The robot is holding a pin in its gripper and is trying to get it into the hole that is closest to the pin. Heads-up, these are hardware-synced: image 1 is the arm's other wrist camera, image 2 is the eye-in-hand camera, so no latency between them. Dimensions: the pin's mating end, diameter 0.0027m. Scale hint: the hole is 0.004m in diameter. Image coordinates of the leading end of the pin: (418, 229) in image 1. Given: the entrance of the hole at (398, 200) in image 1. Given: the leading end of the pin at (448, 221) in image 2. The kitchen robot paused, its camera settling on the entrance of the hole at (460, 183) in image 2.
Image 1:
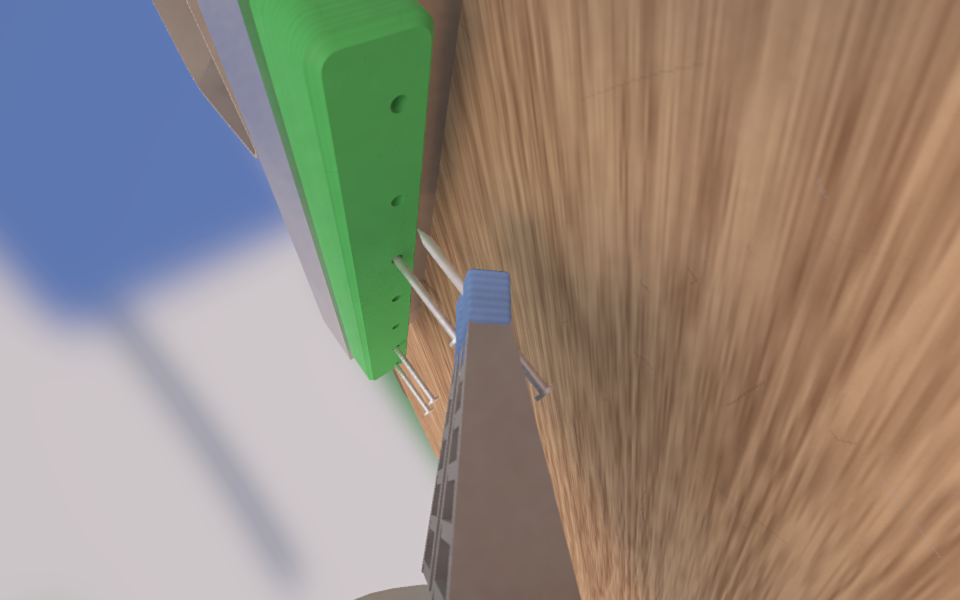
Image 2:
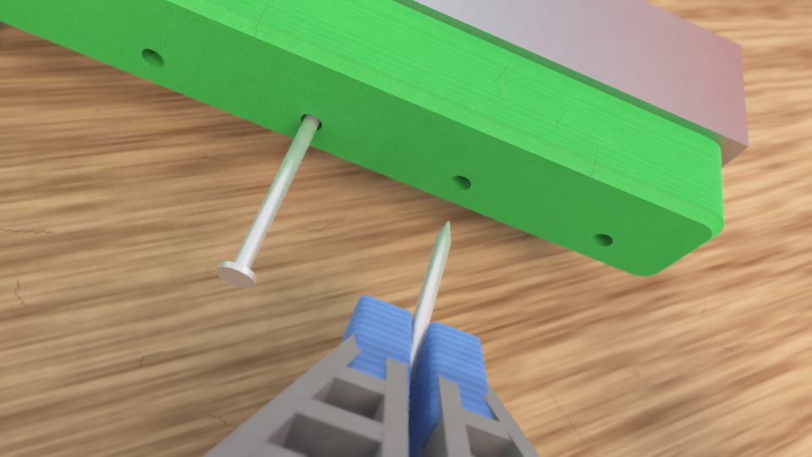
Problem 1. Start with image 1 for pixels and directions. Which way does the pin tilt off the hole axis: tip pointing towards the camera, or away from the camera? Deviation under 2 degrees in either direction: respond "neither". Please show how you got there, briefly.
If it were straight, the pin would be seen about 64° from end-on
It's seen about 64° from end-on
Its back end leans 64 - 64 = 0°
Answer: neither
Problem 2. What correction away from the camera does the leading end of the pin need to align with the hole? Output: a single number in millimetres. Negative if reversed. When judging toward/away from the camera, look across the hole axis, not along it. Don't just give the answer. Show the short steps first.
Image 1: tip at (418, 229), hole at (398, 200)
Image 2: tip at (448, 221), hole at (460, 183)
Let g be the gap along the axis, d the offset away from image 1's camera, and s the offset to the right in image 1
s ≈ -0.4 mm
In image 1 it looks 8.1 mm out along the axis: 0.86 g + 0.5 d = 8.1
In image 2 it looks -0.3 mm across the axis (right is positive): -0.98 d + 0.2 s = -0.3
Solving: g = 9.3 mm, d = 0.2 mm
Answer: -0.2
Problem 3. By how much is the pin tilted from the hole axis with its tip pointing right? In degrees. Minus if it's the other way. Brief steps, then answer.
Tip at (418, 229)
30 mm back along its center line: (492, 324)
If it were straight, that would be at (492, 323)
The difference has a component of 0.7 px left
At about 4.35 px/mm, that's 0.7 / 4.35 = 0.2 mm
Its back end leans asin(0.2 / 30) = 0° that way
Answer: 0
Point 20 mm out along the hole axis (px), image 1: (444, 260)
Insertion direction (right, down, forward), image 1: [-0.60, -0.77, 0.22]
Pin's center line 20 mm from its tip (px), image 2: (420, 323)
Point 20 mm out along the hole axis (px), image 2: (435, 275)
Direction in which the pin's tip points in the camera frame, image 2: [0.26, -0.80, 0.54]
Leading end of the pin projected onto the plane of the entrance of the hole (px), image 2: (459, 181)
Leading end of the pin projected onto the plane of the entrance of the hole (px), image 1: (396, 202)
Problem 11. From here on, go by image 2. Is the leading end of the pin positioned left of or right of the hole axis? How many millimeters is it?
Left, 0.3 mm
